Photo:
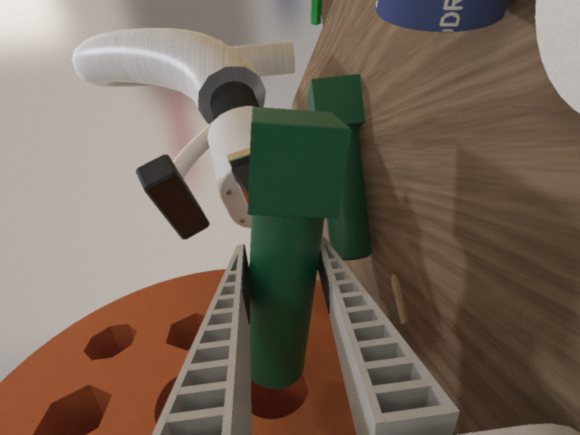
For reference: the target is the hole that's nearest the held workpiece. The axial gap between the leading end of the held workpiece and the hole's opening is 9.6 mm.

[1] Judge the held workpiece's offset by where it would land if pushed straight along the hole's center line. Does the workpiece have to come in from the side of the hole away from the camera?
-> Yes
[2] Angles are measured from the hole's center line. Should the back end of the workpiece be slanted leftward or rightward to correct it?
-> It should be slanted leftward.
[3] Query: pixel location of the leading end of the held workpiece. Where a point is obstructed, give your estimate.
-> (274, 366)
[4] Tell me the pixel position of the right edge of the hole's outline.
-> (308, 380)
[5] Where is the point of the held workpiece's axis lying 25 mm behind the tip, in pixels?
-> (277, 328)
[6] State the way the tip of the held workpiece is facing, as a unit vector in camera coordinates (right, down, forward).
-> [-0.08, 0.90, 0.42]
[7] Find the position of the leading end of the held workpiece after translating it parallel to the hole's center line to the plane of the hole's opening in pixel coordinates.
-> (276, 380)
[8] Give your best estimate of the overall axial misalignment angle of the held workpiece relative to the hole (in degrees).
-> 10.2
